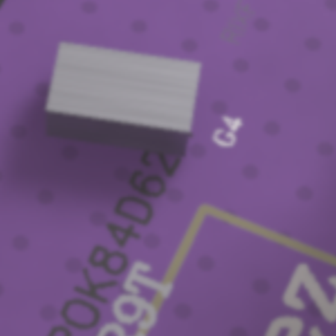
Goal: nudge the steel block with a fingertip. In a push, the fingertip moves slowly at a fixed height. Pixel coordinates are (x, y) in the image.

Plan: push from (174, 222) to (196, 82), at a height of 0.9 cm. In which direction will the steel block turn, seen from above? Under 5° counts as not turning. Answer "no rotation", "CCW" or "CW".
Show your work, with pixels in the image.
In the image, it goes mostly up.
The center of mass is at (122, 99).
The push's line passes right of the center of mass.
Pushing up, right of the center of mass, turns it counterclockwise.
Answer: CCW
